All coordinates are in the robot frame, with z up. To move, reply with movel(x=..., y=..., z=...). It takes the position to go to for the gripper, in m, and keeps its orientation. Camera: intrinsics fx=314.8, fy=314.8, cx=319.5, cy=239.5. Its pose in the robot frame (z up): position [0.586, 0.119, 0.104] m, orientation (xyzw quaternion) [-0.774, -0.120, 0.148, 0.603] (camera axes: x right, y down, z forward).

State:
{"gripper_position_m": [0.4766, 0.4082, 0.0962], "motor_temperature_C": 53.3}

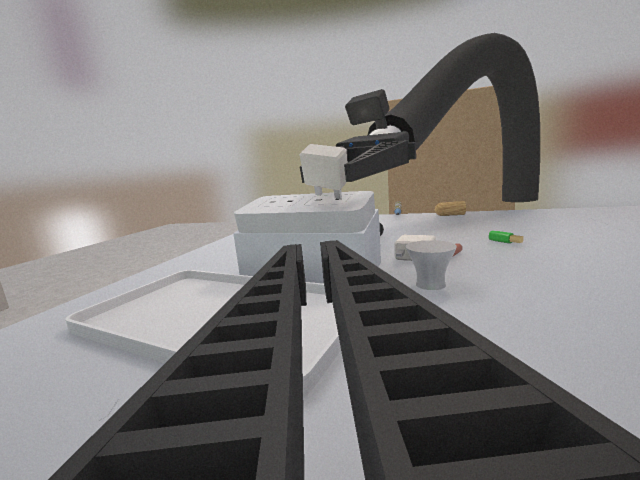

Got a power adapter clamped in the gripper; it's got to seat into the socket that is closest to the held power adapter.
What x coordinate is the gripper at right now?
0.4766 m

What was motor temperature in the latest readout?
53.3 C

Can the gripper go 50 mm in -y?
movel(x=0.4766, y=0.3582, z=0.0962)
